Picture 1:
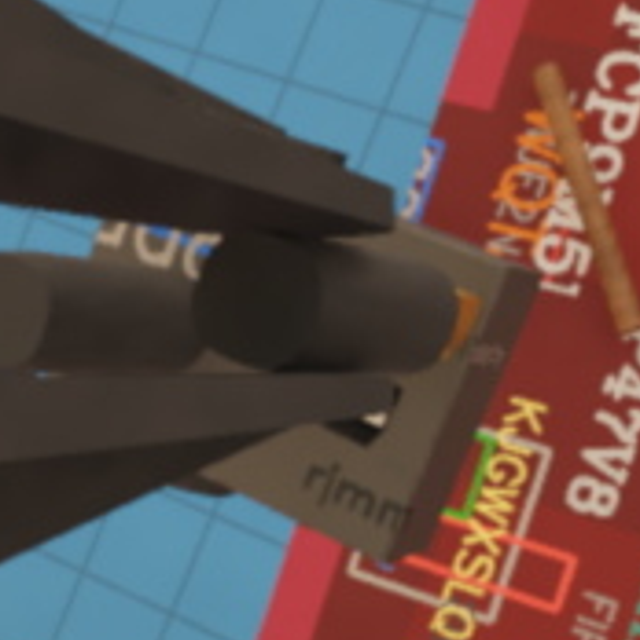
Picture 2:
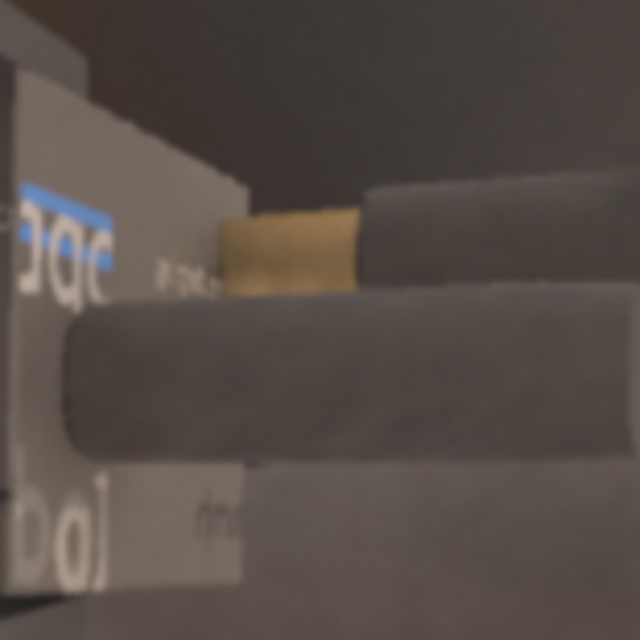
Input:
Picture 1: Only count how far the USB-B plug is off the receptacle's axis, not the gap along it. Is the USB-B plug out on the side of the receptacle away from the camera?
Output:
No

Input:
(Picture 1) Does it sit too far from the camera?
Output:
No.

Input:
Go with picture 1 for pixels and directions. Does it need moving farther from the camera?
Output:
Yes.

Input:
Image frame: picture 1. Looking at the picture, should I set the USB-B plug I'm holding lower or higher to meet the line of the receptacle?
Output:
lower

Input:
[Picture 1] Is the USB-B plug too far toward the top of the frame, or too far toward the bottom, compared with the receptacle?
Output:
Too far toward the top
